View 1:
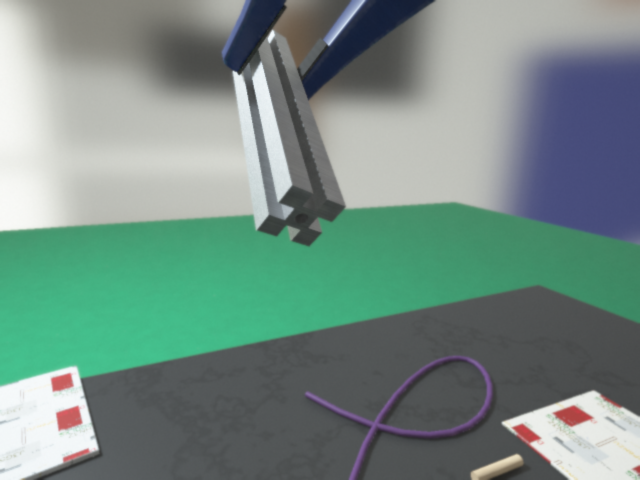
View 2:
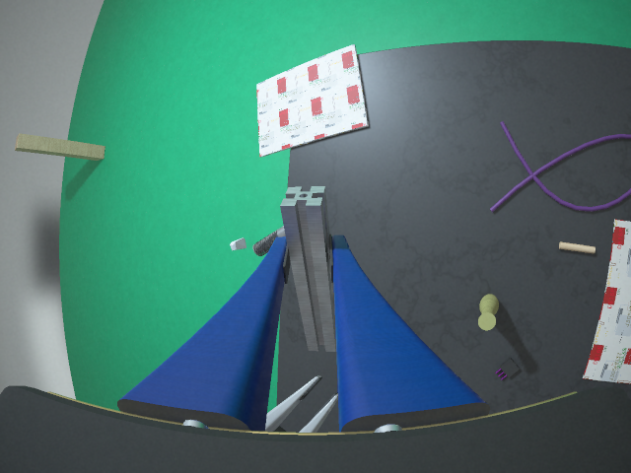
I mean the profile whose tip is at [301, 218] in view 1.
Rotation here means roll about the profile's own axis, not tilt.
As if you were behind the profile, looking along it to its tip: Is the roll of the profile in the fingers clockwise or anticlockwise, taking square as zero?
Clockwise
